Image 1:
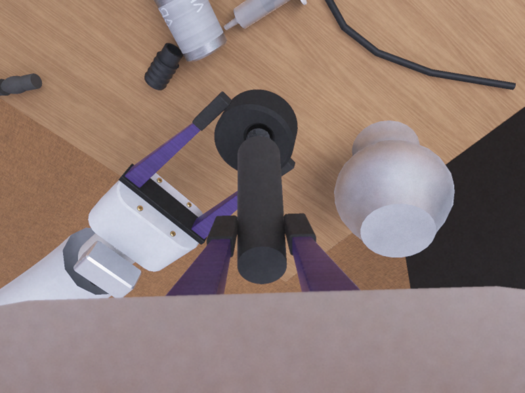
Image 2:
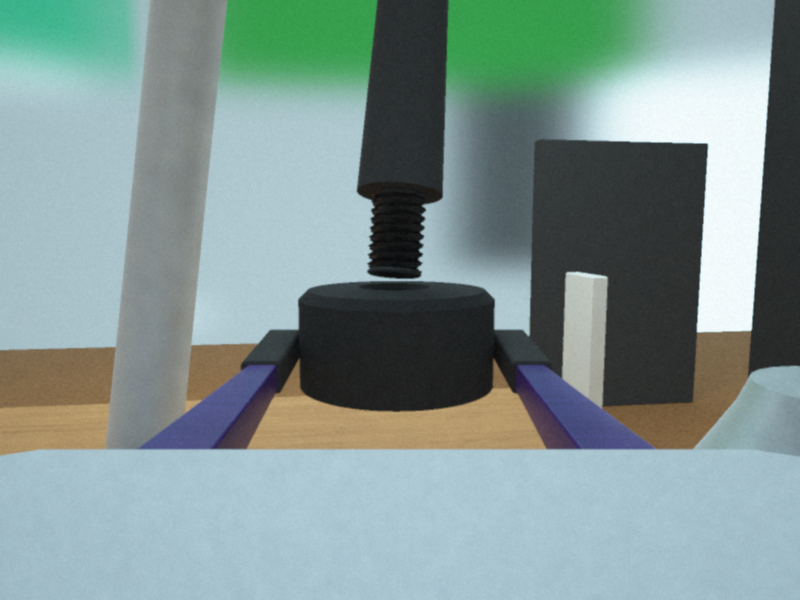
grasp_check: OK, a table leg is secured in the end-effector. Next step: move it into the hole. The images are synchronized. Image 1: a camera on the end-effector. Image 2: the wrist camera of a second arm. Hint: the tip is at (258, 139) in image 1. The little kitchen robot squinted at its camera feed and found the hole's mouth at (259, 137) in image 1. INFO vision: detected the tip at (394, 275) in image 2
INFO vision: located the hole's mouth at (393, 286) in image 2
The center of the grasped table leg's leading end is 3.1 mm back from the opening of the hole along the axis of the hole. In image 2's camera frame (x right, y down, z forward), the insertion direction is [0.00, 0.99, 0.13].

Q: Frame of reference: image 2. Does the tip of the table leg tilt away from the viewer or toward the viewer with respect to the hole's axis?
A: toward
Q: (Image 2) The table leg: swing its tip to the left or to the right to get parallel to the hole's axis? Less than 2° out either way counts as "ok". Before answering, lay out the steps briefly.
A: Tip at (394, 275)
50 mm back along its center line: (405, 104)
If it were straight, that would be at (393, 91)
The difference has a component of 12.2 px to the right
At about 3.56 px/mm, that's 12.2 / 3.56 = 3.4 mm
Its back end leans asin(3.4 / 50) = 4° that way, so its tip points to the left
Answer: right
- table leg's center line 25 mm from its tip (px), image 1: (258, 157)
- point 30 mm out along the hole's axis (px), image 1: (249, 162)
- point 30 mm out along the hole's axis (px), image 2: (393, 178)
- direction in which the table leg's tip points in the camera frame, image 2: [-0.07, 0.99, -0.09]
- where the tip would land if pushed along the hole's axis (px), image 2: (394, 286)
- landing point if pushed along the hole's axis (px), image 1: (259, 137)
